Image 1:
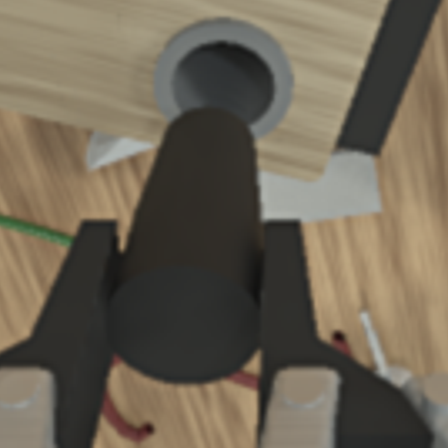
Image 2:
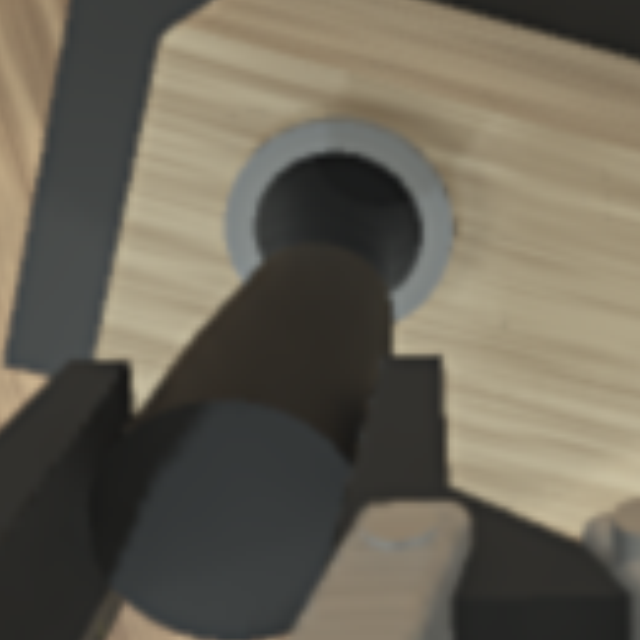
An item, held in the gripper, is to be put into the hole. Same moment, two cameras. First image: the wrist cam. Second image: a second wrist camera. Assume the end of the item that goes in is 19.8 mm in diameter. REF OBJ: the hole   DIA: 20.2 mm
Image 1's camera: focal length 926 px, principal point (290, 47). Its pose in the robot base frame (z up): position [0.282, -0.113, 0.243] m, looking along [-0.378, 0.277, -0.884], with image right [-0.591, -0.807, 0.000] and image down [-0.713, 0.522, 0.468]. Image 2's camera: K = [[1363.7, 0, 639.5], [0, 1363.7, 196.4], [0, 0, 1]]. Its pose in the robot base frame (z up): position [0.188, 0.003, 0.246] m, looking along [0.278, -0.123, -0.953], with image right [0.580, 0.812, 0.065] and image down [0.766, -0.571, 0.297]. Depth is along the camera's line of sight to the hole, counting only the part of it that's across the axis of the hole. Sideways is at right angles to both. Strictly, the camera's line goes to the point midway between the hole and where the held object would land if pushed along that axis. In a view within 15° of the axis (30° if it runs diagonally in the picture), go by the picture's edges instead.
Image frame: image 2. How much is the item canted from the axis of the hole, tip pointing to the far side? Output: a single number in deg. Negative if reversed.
0
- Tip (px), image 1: (209, 147)
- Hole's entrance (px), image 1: (223, 87)
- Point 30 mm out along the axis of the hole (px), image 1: (211, 180)
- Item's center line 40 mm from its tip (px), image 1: (185, 318)
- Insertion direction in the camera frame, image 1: [0.00, -0.47, 0.88]
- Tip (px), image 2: (317, 315)
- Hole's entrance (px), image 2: (339, 231)
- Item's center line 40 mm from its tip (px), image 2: (234, 513)
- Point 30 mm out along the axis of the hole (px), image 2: (295, 328)
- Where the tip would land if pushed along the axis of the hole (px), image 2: (347, 244)
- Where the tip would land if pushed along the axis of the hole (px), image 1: (218, 80)
